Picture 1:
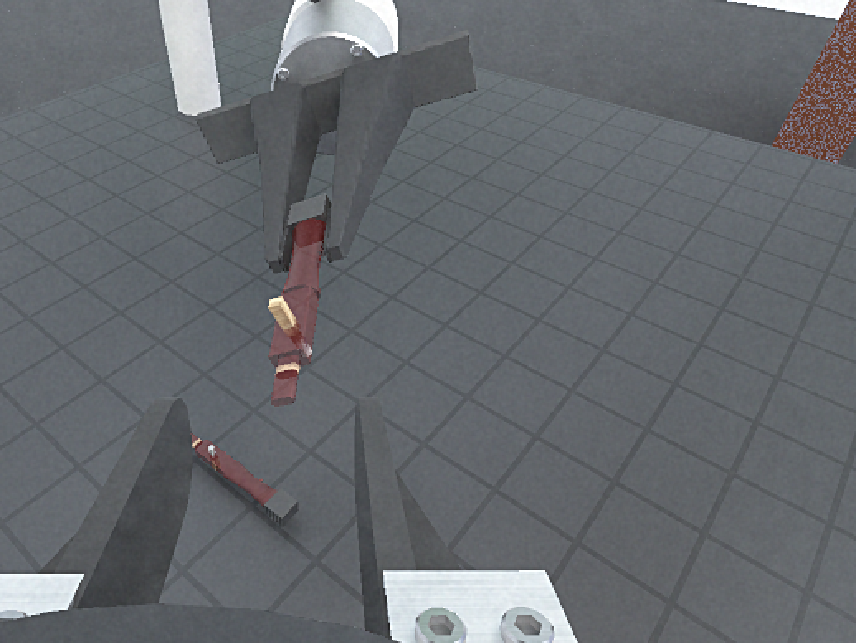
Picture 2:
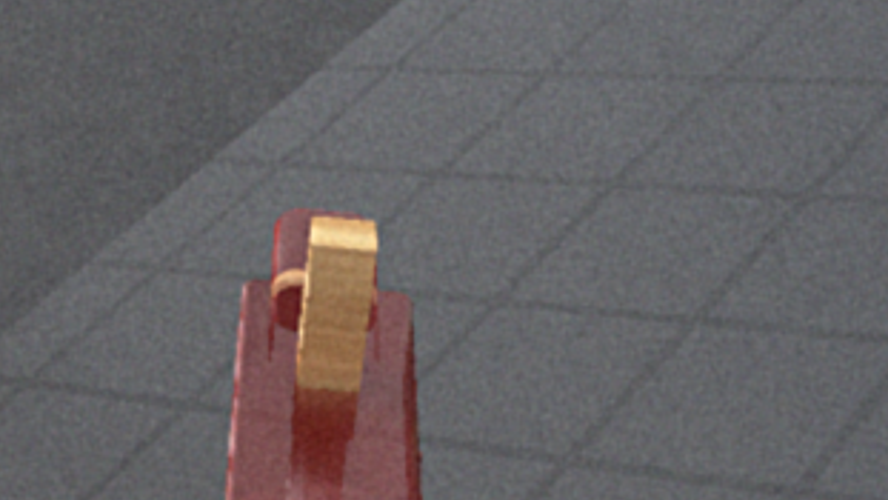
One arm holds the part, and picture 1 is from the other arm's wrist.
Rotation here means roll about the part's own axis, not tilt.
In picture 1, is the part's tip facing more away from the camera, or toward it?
toward
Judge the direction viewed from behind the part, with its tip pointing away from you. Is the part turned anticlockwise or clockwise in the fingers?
clockwise
